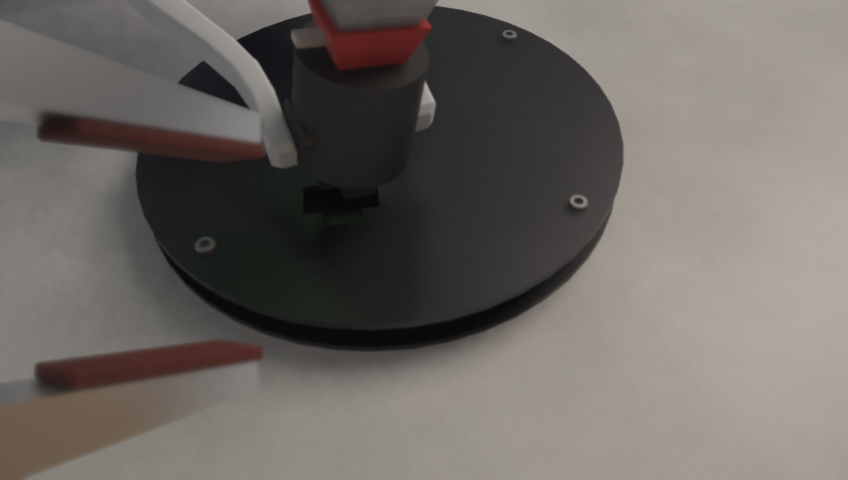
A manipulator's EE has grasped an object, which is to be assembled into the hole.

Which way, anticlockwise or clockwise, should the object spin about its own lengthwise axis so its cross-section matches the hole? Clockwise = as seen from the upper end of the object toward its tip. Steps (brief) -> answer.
Across its tip, its midline runs from x=317, y=180 to x=378, y=169
Matched to the hole, that would run from x=315, y=173 to x=380, y=175
So it's rolled about 16° anticlockwise
So: Clockwise

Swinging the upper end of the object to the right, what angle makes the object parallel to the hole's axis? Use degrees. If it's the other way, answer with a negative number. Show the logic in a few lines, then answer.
Tip at x=348, y=174
30 mm back along its center line: x=359, y=78
If it were straight, that would be at x=335, y=78
The difference has a component of 23.3 px to the right
At about 4.37 px/mm, that's 23.3 / 4.37 = 5.3 mm
Its upper end leans asin(5.3 / 30) = 10° that way, so its tip points to the left
So: -10

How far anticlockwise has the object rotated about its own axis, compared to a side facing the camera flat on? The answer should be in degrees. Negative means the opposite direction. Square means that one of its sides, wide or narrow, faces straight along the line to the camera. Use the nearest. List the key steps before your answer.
Across its tip, its midline runs from x=317, y=180 to x=378, y=169
Square to the camera, that would run from x=315, y=170 to x=380, y=178
So it's rolled about 24° anticlockwise
So: 24

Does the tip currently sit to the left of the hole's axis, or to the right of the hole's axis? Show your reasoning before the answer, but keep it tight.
Tip at x=348, y=174, hole at x=340, y=196
Gap along the axis ≈ 7.6 mm
Pushed straight in, it lands at x=351, y=195
Its miss has a component of 10.5 px to the right
Scale that way ≈ 3.71 px/mm
Offset = 10.5 / 3.71 = 2.8 mm
So: Right
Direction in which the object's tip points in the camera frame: [-0.16, 0.66, 0.73]
